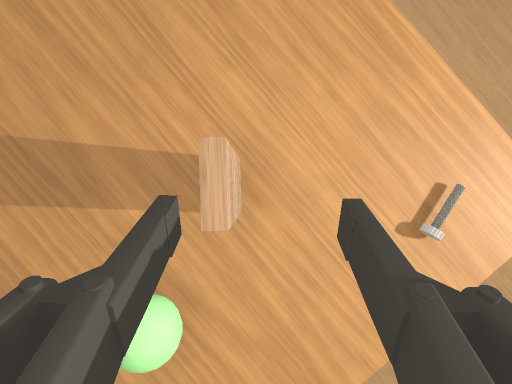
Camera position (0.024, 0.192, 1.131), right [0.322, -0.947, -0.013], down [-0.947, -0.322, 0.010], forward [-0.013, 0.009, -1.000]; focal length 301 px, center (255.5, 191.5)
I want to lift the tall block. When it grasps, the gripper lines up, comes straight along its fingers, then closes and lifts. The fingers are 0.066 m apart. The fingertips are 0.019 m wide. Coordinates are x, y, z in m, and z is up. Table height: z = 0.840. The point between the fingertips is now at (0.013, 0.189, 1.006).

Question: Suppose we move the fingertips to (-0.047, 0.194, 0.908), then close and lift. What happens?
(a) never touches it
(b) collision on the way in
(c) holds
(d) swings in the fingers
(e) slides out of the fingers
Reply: a
